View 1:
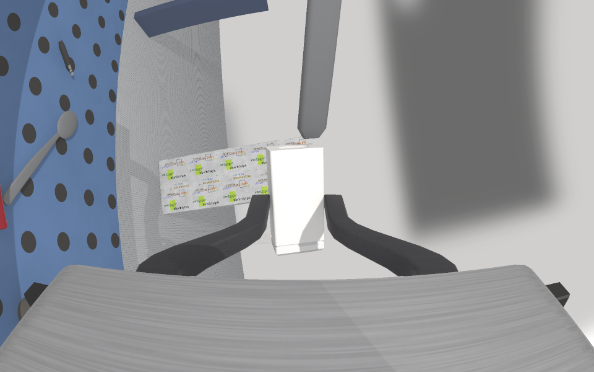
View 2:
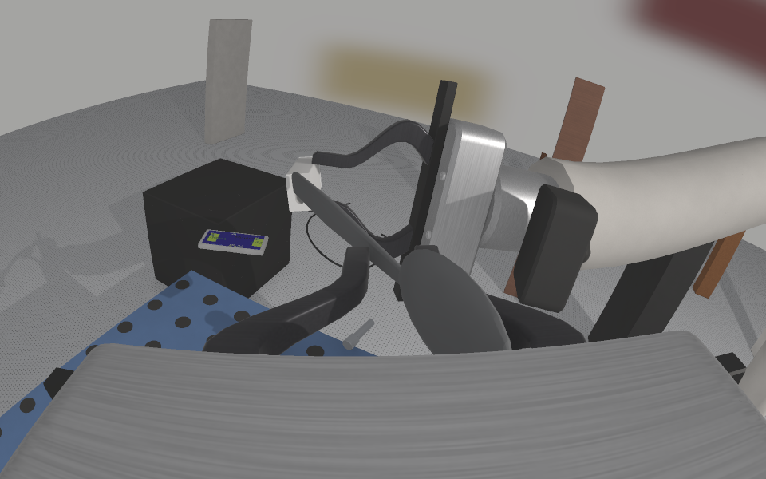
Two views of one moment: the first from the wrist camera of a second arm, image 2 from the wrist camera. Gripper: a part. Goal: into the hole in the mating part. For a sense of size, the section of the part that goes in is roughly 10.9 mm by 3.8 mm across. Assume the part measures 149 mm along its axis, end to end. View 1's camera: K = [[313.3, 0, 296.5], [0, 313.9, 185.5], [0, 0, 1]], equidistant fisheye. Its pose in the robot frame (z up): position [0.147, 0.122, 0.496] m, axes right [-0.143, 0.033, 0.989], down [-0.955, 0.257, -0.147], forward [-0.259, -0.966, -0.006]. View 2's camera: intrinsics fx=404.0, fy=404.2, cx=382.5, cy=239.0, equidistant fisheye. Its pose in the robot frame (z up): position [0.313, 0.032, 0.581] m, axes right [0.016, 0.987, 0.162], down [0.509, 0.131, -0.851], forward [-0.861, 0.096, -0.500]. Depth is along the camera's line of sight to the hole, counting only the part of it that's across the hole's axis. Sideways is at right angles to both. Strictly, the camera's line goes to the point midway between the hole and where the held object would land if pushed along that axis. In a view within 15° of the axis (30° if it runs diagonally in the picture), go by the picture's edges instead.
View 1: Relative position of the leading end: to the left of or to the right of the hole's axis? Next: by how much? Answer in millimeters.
6.6 mm right
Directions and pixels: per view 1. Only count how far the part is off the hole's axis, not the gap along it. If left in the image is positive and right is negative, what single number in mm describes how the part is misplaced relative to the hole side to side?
-6.6 mm
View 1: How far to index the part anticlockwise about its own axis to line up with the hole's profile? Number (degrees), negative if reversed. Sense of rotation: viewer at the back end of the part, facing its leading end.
0
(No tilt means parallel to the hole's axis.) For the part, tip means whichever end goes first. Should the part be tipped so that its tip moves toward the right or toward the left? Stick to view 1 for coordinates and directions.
Its tip should move toward the right.
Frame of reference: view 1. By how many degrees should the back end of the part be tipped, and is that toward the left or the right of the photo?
6°, toward the left.
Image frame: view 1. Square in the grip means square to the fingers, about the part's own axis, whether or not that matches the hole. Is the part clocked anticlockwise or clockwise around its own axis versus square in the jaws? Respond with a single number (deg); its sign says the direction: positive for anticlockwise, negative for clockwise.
0
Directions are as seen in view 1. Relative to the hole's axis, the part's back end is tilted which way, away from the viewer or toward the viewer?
toward
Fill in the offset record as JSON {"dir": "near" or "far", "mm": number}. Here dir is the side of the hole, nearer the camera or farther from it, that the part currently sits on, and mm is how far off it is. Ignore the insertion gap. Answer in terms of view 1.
{"dir": "far", "mm": 2.9}
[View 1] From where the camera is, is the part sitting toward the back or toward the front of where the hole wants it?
back
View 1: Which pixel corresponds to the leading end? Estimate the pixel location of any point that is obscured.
[310, 137]
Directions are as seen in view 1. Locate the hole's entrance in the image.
[293, 146]
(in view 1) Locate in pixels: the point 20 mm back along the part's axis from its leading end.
[316, 87]
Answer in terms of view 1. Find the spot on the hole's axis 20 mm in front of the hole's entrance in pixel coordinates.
[291, 92]
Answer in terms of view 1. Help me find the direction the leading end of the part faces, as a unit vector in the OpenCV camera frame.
[-0.07, 0.78, 0.62]
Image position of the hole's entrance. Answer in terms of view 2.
[299, 192]
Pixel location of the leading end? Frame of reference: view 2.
[294, 180]
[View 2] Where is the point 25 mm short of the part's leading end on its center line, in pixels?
[308, 193]
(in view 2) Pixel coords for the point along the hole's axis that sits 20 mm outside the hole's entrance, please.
[292, 206]
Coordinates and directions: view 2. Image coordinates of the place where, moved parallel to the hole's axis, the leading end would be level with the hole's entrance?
[295, 179]
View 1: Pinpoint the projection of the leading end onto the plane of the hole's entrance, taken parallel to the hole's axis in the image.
[311, 145]
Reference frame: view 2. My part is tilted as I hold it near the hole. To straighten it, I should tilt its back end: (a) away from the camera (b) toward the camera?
a
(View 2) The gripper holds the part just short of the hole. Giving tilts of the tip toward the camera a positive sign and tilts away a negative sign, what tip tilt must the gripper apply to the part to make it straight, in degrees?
+15°
